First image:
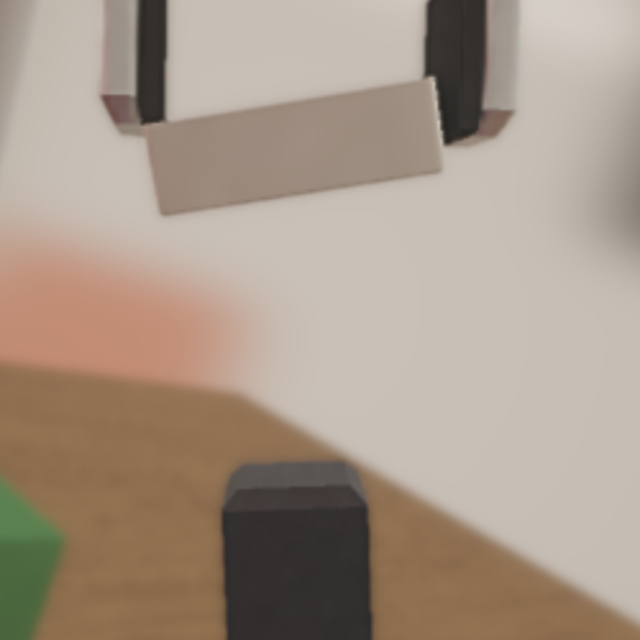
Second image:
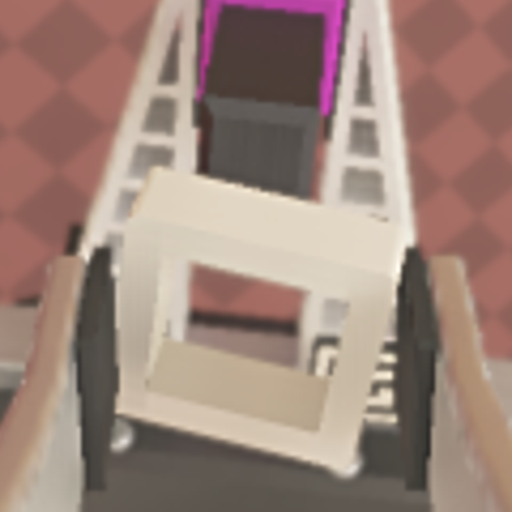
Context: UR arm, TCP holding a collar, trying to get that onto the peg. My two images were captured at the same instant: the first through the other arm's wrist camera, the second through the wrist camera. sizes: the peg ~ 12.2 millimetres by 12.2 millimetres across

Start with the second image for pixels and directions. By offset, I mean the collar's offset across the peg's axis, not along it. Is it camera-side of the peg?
Yes.
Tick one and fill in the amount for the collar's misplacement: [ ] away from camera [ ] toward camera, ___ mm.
Toward camera, 1.0 mm
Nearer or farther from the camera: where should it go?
farther
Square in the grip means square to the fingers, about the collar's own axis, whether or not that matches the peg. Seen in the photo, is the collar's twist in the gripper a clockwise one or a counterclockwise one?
It's a clockwise twist.
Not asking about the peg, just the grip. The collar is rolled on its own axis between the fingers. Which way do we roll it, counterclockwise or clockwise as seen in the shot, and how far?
Counterclockwise, 8°
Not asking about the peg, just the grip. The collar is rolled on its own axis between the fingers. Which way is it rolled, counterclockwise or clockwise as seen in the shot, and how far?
Clockwise, 8°
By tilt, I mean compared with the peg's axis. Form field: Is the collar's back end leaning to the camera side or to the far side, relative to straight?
The back end leans 6° to the far side.
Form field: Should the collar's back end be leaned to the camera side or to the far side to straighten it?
The back end should be leaned 6° to the camera side.
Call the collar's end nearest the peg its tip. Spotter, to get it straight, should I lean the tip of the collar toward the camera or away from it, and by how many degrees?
Away from the camera, 6°
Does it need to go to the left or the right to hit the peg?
left
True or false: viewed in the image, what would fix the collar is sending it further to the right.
False
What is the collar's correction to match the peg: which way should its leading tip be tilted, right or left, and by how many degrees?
Left, 7 degrees
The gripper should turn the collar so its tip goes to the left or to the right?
So the tip goes to the left.
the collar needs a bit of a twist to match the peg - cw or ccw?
ccw
